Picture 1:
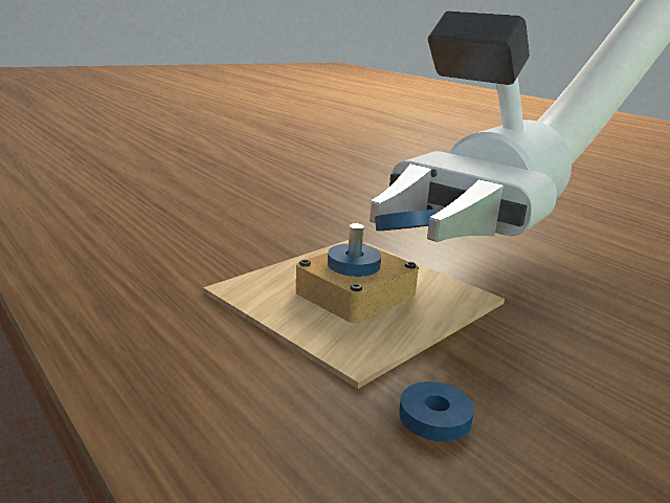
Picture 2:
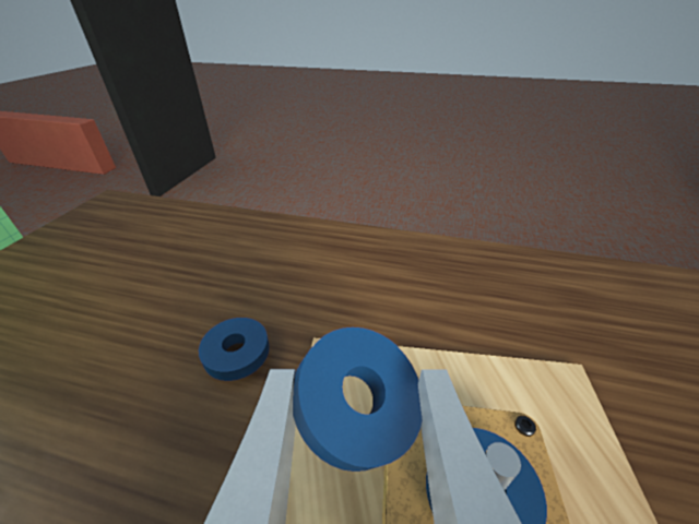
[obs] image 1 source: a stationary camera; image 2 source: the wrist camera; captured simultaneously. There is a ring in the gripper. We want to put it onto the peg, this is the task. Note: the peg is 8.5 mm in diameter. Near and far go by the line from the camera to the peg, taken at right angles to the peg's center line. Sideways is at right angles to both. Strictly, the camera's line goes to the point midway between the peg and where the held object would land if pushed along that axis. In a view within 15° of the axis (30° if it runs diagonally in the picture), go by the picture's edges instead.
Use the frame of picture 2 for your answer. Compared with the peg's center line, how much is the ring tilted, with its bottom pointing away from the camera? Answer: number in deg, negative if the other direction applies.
1.8
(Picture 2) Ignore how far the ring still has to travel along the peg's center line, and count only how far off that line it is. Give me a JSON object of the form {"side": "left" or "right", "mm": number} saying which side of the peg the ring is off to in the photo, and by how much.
{"side": "left", "mm": 40.1}
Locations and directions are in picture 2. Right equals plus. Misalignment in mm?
-40.1 mm
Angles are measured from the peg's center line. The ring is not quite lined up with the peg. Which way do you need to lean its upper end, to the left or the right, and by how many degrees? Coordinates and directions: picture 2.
To the left, 24.5°
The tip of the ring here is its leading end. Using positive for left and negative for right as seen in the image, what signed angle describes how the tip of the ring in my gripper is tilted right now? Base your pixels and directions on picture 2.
24.5°
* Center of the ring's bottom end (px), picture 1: (406, 227)
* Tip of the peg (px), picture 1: (356, 226)
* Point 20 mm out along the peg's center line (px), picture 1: (359, 194)
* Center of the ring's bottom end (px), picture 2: (352, 398)
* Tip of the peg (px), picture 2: (503, 459)
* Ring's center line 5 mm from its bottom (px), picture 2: (359, 392)
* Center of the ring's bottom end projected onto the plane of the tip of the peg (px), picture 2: (352, 420)
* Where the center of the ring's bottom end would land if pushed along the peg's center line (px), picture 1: (403, 248)
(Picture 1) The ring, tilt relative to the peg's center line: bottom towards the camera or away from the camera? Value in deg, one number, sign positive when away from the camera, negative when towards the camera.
-22.1
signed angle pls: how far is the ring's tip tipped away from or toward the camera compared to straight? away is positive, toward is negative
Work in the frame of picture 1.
-22.1°
